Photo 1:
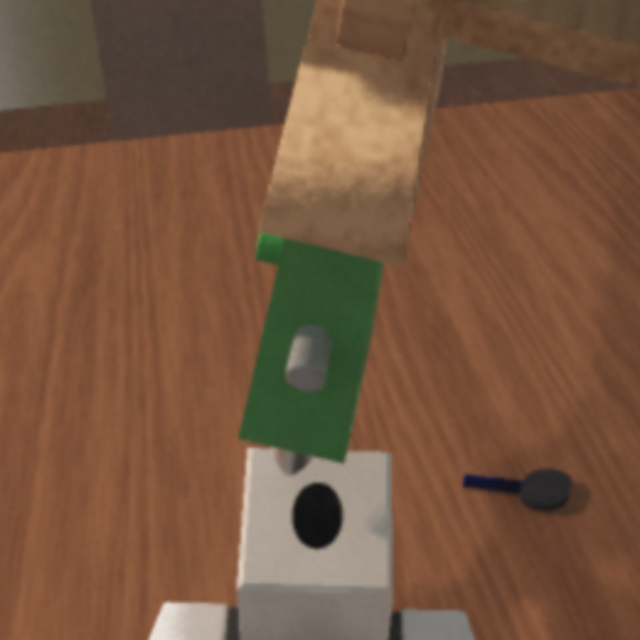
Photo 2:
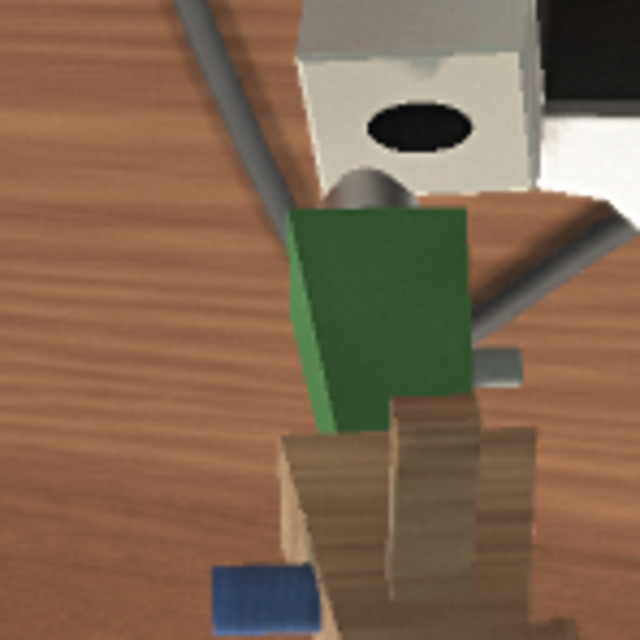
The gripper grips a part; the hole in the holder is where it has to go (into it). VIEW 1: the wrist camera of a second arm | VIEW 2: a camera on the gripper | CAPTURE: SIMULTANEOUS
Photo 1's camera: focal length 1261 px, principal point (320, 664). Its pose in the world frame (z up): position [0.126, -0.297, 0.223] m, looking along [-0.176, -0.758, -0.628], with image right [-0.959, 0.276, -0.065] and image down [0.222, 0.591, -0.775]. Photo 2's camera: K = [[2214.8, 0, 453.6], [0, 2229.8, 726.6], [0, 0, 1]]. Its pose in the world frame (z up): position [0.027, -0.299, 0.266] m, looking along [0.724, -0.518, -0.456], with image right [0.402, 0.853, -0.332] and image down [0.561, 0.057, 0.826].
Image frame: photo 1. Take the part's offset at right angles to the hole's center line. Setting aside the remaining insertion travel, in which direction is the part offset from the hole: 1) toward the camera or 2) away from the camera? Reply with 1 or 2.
2

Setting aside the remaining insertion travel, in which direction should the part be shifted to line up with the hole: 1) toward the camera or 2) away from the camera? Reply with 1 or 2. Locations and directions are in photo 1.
1
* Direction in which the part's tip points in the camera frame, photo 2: [-0.10, -0.72, 0.69]
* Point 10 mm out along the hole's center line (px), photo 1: (320, 419)
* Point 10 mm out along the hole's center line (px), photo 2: (408, 235)
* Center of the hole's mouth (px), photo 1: (317, 515)

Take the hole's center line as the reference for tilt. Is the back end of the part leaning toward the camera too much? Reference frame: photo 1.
Yes

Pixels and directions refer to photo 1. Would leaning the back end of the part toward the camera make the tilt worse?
Yes
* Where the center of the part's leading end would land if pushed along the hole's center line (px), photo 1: (292, 479)
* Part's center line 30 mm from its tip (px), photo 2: (407, 488)
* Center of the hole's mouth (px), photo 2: (419, 127)
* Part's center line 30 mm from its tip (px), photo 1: (353, 152)

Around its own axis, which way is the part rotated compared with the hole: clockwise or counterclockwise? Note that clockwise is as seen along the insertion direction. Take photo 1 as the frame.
Clockwise

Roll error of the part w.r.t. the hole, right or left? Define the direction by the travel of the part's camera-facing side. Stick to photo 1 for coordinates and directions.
Left
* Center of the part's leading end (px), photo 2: (365, 181)
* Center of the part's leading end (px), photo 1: (292, 457)

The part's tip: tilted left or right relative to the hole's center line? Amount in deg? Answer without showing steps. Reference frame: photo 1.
Left, 6°

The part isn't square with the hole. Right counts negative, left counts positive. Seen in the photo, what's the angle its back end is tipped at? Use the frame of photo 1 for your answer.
-6°
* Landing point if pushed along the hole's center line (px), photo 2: (368, 156)
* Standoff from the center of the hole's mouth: 2 mm
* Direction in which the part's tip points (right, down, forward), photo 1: [-0.13, 0.40, 0.91]
